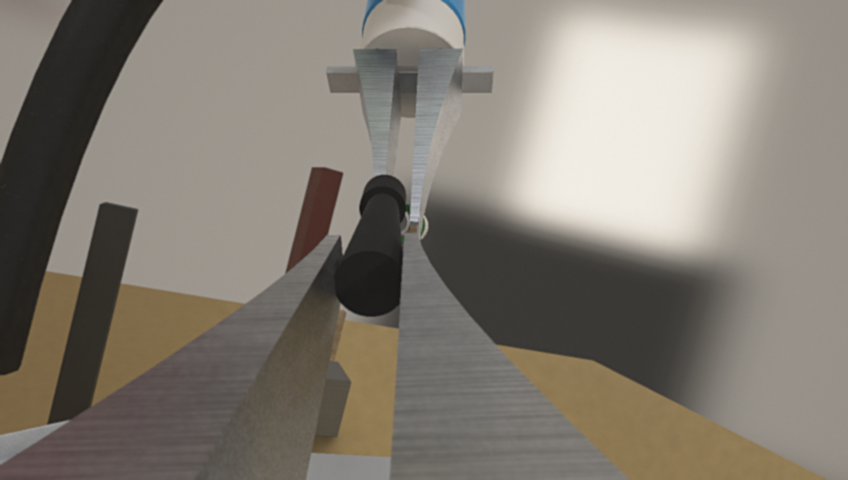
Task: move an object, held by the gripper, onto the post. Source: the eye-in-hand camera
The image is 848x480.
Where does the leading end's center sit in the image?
(384, 195)
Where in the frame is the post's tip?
(395, 221)
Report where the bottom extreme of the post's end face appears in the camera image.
(395, 233)
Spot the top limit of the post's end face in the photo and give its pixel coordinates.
(395, 209)
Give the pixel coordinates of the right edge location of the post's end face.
(407, 221)
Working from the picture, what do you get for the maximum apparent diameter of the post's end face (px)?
24
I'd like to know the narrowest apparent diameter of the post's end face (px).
24
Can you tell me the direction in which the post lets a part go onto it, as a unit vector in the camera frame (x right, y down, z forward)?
[0.05, -0.01, 1.00]
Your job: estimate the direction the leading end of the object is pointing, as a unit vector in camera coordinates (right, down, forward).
[-0.03, -0.36, 0.93]
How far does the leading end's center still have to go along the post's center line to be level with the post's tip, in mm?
Can't tell exactly when looking along the axis: roughly 0 to 22 mm. A side view would settle it.
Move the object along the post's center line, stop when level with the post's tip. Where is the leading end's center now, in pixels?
(387, 197)
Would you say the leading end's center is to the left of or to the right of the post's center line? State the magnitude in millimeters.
3 mm left
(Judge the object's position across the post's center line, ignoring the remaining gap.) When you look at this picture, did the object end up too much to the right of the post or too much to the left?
left
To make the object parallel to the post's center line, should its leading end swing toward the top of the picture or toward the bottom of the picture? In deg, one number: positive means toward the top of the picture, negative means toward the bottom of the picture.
-21
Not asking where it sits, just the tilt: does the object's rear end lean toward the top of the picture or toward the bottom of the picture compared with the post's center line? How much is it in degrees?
21° down
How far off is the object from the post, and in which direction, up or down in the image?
10 mm up
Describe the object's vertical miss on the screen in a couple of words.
Too far up
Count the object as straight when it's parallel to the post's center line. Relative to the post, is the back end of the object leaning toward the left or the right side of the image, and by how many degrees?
Toward the right side, 4 degrees
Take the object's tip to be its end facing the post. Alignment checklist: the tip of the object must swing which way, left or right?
right
